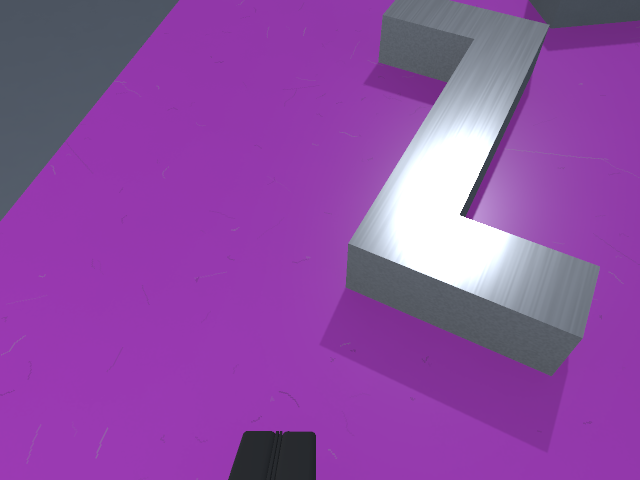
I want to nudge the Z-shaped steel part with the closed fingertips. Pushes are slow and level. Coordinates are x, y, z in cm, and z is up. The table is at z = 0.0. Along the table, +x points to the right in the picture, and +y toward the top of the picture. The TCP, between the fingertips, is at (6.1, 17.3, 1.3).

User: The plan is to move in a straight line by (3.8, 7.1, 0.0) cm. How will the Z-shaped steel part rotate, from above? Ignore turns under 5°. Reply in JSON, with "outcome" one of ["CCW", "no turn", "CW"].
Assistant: {"outcome": "no turn"}

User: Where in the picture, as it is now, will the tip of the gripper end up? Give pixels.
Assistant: (413, 234)

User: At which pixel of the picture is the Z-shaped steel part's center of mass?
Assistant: (461, 138)

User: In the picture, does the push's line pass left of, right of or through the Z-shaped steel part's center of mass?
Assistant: Through it

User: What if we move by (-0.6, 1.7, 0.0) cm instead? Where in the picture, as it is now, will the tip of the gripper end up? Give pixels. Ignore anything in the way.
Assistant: (259, 402)

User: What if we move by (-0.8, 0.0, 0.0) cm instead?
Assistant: (245, 476)
